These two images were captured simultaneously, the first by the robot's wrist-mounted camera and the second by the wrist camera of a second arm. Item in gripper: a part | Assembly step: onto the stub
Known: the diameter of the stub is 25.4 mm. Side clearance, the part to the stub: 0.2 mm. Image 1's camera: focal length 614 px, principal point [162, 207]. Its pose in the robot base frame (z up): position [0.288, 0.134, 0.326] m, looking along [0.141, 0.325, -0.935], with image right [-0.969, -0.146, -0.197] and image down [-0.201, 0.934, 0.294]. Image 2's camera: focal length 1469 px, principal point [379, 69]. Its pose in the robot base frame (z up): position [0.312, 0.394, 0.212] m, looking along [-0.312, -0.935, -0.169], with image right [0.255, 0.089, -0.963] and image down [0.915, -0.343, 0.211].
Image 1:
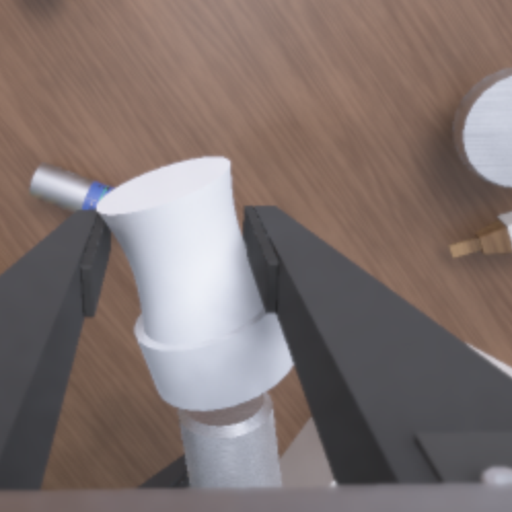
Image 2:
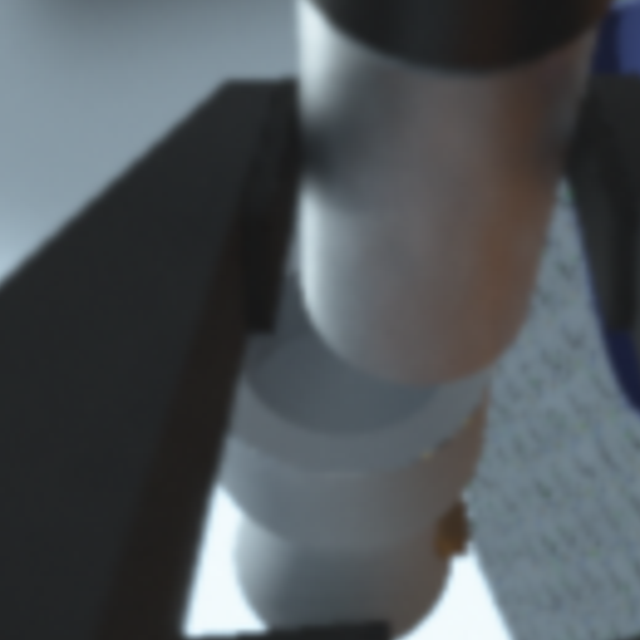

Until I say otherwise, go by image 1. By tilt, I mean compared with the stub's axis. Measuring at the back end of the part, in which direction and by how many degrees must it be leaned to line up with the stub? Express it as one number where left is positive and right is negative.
-10°

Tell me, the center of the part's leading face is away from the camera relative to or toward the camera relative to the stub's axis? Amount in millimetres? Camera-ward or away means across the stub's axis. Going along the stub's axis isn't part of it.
toward, 7.8 mm

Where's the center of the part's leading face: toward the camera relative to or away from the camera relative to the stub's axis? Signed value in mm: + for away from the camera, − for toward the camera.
-7.8

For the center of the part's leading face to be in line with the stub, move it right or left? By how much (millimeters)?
left, 1.8 mm

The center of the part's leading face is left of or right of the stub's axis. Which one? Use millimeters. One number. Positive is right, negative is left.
1.8
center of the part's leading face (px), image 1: [225, 362]
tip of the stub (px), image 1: [223, 400]
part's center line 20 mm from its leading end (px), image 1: [200, 292]
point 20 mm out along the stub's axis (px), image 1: [214, 334]
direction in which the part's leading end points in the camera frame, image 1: [0.32, 0.90, 0.28]
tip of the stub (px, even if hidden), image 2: [417, 287]
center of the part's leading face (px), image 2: [344, 343]
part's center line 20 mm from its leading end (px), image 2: [344, 437]
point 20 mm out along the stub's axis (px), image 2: [409, 366]
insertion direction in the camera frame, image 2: [0.03, -0.60, -0.80]
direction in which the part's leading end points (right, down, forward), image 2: [0.02, -0.73, -0.68]
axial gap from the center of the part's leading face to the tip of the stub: 16.2 mm
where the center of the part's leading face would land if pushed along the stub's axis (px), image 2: [346, 278]
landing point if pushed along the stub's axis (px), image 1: [233, 417]
